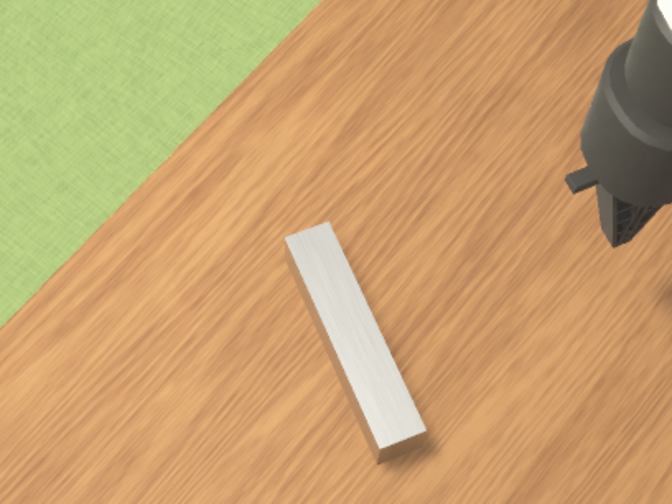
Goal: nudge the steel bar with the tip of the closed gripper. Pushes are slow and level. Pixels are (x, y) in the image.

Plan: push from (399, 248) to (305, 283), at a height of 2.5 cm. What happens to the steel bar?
It slides, and turns counterclockwise by about 25° (seen from above).
